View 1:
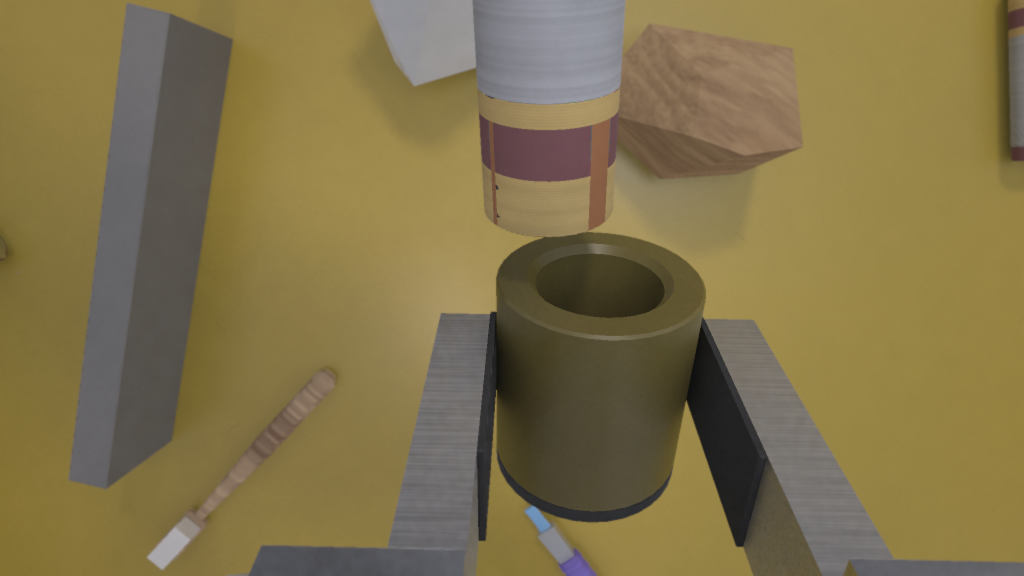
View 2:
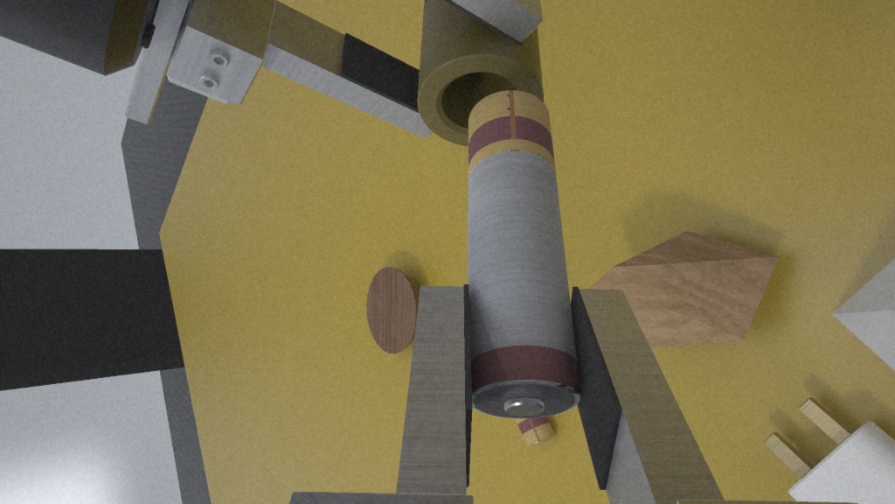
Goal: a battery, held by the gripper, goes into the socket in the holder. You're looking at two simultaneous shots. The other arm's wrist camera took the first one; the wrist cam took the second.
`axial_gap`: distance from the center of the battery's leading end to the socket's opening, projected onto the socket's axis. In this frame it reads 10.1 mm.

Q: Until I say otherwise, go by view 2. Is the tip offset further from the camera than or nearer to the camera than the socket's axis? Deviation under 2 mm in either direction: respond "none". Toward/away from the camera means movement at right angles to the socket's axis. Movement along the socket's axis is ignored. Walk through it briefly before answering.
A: View 2: tip at (508,120), socket at (480,106)
View 1: tip at (548,208), socket at (600,277)
Let g be the gap along the axis, d the offset away from view 2's camera, and s the offset to the right in view 2
s ≈ 6.6 mm
In view 2 it looks 3.4 mm out along the axis: 0.7 g + 0.71 d - 0.02 s = 3.4
In view 1 it looks -8.2 mm across the axis (right is positive): 0.67 d - 0.74 s = -8.2
Solving: g = 10.1 mm, d = -4.9 mm
Answer: nearer

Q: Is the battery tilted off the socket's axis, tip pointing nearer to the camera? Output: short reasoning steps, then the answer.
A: If it were straight, the battery would be seen about 46° from end-on
It's seen about 44° from end-on
Its tail end leans 46 - 44 = 2° nearer to the camera, so its tip points further from the camera
Answer: no
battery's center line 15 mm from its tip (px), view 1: (548,104)
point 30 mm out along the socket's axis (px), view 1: (619,69)
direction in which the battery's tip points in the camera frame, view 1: [0.02, 0.84, 0.54]
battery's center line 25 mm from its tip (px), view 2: (513,208)
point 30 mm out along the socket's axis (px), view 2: (481,206)
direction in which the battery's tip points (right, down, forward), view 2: [0.02, -0.83, 0.56]
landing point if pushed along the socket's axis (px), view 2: (507,89)
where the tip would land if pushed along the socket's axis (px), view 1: (545,269)

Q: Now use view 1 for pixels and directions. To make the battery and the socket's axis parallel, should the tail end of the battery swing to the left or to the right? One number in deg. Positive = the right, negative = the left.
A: 2
